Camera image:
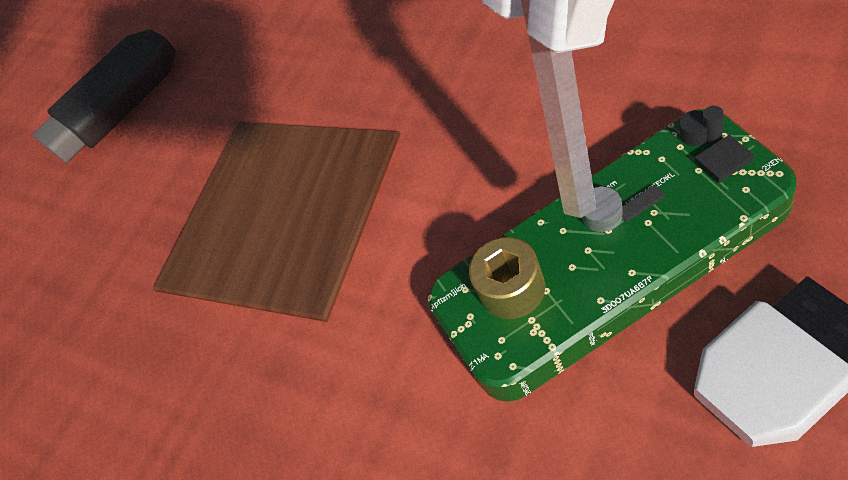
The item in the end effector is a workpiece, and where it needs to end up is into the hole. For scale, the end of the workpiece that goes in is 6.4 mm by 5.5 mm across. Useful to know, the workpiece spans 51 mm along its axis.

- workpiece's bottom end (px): (579, 207)
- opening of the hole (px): (502, 266)
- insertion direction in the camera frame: [0.29, 0.51, 0.81]
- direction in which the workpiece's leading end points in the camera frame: [0.27, 0.70, 0.66]
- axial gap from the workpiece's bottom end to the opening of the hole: 2.5 mm
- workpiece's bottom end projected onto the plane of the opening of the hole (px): (581, 214)
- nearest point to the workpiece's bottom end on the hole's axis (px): (499, 259)

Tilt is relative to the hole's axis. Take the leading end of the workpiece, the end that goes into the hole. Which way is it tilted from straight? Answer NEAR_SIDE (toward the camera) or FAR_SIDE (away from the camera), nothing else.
NEAR_SIDE

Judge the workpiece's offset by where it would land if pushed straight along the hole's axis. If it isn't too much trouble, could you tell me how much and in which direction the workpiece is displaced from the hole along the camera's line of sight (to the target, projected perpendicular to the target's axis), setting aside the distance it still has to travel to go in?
5.4 mm away from the camera

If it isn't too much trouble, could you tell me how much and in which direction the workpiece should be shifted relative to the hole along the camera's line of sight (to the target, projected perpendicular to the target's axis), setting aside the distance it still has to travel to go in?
5.4 mm toward the camera

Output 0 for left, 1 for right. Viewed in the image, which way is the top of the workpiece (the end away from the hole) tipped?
1

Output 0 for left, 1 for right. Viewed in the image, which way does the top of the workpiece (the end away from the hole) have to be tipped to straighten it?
0
